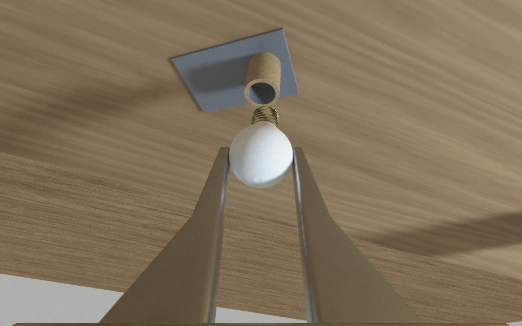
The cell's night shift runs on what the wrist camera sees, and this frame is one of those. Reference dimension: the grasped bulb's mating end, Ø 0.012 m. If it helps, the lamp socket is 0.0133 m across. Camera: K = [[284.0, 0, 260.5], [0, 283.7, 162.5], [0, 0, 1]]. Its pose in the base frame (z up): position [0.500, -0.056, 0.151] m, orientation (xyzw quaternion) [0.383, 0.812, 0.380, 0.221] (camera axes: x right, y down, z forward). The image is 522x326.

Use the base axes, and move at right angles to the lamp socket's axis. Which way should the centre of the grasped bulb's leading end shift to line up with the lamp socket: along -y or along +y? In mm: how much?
-y, 3.4 mm
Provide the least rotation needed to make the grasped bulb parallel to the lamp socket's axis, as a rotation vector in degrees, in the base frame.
[-5, 5, 0]
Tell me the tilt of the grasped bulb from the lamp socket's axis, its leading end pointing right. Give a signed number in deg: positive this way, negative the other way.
1
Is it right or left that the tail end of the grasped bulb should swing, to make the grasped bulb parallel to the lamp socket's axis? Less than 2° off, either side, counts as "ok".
ok
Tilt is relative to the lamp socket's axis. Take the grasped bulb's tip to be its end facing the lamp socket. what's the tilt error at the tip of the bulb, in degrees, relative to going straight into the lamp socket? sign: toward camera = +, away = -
-7°
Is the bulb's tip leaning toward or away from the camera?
It's leaning away from the camera.
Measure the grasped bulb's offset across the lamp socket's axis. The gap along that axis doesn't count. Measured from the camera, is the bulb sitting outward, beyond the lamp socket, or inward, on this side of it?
Outward
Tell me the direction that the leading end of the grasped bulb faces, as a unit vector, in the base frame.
[0.08, 0.08, -0.99]
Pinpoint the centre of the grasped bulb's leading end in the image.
[265, 115]
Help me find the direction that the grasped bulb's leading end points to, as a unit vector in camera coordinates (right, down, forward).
[0.08, -0.71, 0.70]
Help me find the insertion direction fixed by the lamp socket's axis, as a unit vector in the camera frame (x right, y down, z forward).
[0.07, -0.79, 0.61]
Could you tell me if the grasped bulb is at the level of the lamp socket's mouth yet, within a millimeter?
No
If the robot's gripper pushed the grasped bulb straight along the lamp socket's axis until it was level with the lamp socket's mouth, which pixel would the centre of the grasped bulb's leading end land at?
[267, 97]
